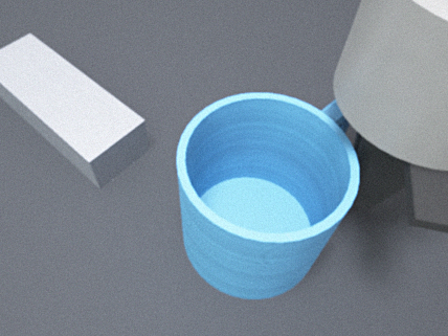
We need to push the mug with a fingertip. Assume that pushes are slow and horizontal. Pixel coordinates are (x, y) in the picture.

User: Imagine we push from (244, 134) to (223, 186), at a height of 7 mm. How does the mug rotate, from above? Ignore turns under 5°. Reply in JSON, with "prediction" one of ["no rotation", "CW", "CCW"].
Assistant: {"prediction": "CCW"}
